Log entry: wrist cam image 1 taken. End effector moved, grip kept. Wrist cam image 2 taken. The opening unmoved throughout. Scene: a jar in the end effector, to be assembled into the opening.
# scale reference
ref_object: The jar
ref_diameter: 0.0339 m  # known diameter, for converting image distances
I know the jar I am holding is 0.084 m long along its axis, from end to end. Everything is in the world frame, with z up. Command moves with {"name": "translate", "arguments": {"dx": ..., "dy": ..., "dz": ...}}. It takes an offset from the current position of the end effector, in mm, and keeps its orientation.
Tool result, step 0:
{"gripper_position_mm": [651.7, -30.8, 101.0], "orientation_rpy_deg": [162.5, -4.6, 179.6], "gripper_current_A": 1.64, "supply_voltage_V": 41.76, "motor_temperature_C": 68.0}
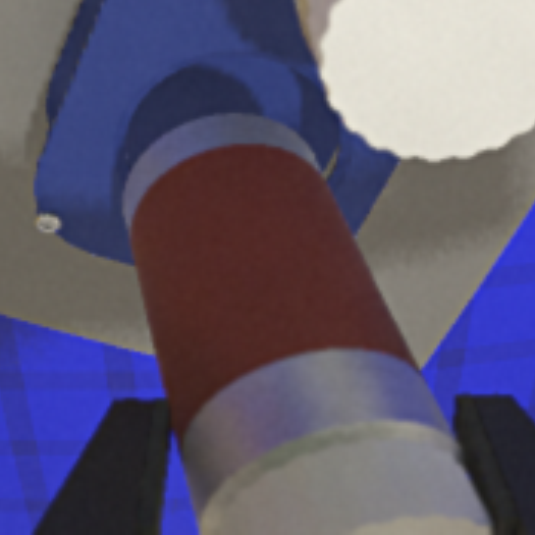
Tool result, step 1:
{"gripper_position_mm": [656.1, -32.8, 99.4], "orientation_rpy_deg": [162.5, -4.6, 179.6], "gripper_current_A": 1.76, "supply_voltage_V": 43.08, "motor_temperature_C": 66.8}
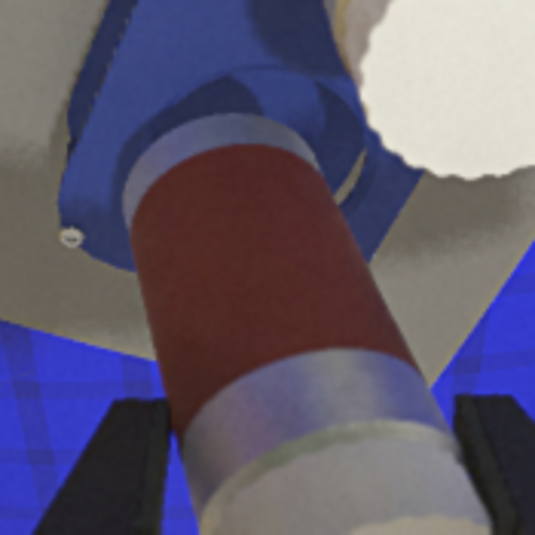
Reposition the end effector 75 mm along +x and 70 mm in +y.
{"name": "translate", "arguments": {"dx": 75.0, "dy": 70.0, "dz": 0.0}}

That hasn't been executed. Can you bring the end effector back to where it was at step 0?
{"name": "translate", "arguments": {"dx": -4.4, "dy": 2.0, "dz": 1.6}}

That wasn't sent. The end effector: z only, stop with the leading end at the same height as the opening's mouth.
{"name": "translate", "arguments": {"dx": 0.0, "dy": 0.0, "dz": -8.8}}
